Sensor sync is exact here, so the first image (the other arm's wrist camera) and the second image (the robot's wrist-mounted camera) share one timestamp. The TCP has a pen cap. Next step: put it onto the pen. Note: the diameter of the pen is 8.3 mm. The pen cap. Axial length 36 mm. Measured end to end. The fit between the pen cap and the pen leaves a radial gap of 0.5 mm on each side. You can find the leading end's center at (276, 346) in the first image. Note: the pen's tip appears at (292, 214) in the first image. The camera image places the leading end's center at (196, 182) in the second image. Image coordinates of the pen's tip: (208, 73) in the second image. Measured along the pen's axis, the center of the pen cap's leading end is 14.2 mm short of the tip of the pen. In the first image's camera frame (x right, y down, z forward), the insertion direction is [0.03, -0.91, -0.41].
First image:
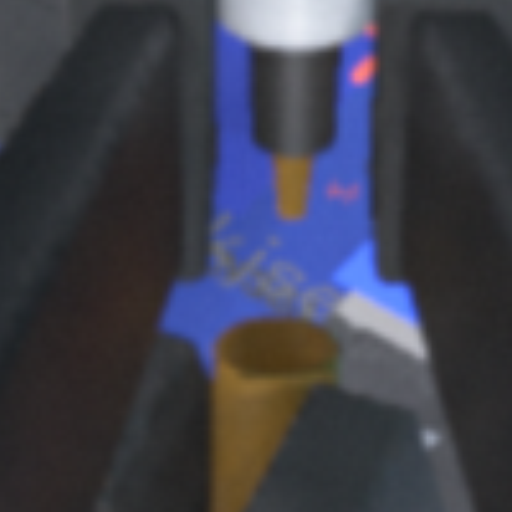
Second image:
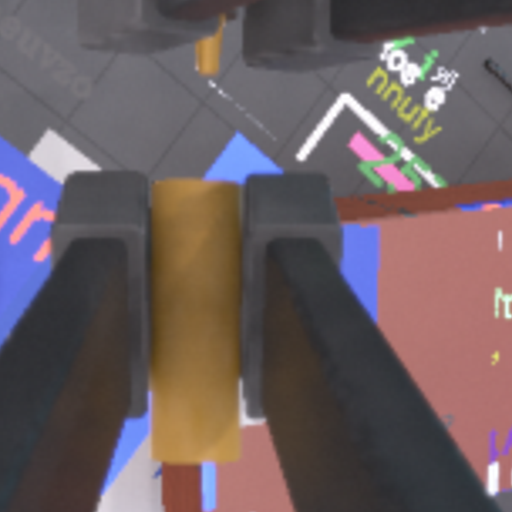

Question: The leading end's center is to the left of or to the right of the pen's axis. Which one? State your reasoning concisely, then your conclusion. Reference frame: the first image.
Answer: Leading end at (276, 346), pen at (292, 214)
Gap along the axis ≈ 14.2 mm
Pushed straight on, it lands at (278, 210)
Its miss has a component of 13.7 px to the left
Scale that way ≈ 11.29 px/mm
Offset = 13.7 / 11.29 = 1.2 mm
Answer: left

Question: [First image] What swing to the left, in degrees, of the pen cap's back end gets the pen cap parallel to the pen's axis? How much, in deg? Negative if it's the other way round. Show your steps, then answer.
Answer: Leading end at (276, 346)
10 mm back along its center line: (274, 436)
If it were straight, that would be at (274, 436)
The difference has a component of 0.0 px to the left
At about 10.59 px/mm, that's 0.0 / 10.59 = 0.0 mm
Its back end leans asin(0.0 / 10) = 0° that way
Answer: 0
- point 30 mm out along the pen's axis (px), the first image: (286, 493)
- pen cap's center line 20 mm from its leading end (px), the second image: (196, 336)
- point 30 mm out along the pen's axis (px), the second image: (207, 304)
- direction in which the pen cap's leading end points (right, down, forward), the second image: [0.00, -1.00, 0.00]
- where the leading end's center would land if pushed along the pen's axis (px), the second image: (196, 73)
